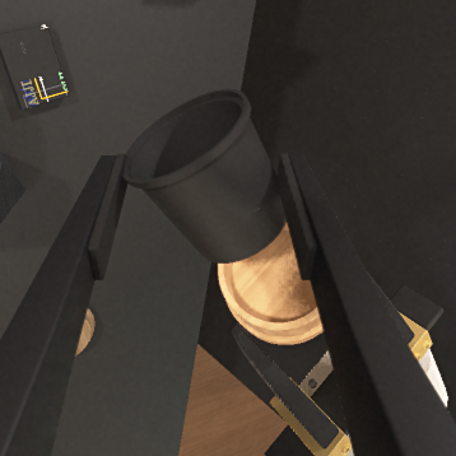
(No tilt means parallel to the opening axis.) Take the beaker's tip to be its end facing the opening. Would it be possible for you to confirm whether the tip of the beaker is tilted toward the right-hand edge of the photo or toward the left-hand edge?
It is tilted toward the right-hand edge.
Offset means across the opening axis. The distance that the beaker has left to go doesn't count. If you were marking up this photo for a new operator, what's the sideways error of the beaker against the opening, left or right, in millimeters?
Left, 5 mm
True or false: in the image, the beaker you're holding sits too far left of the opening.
True
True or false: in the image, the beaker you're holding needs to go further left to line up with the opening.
False
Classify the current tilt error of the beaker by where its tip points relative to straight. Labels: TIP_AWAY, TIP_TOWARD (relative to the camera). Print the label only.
TIP_TOWARD
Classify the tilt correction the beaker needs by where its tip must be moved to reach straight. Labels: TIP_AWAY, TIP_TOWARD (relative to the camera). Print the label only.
TIP_AWAY
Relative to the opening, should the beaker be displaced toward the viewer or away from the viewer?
Toward the viewer
